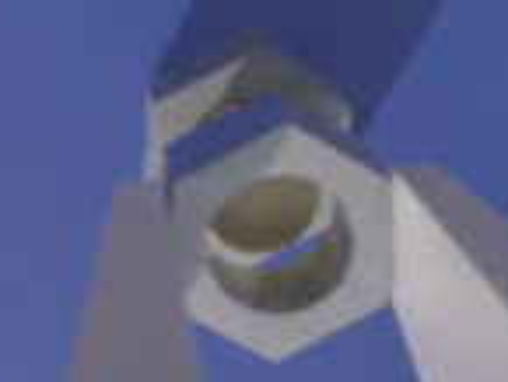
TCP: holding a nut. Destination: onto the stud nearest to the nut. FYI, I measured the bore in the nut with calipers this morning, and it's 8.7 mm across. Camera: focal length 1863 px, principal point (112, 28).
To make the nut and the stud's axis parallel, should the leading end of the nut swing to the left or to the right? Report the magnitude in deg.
2° right

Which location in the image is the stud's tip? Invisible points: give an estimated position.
(259, 197)

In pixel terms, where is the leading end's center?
(263, 201)

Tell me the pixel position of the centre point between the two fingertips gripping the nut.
(275, 232)

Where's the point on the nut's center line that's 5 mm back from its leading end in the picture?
(276, 233)

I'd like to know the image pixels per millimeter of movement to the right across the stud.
16.3

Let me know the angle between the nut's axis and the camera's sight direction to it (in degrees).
23

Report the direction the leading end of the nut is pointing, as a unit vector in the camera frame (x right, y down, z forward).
[-0.07, -0.28, 0.96]

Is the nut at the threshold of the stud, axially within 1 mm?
yes

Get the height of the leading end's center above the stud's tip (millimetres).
0.7

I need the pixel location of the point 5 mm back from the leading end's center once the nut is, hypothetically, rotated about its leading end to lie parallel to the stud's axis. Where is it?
(271, 229)

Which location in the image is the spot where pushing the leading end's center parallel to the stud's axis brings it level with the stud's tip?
(262, 198)

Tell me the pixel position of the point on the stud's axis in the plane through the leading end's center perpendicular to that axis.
(260, 200)

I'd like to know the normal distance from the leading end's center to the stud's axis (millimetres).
0.2
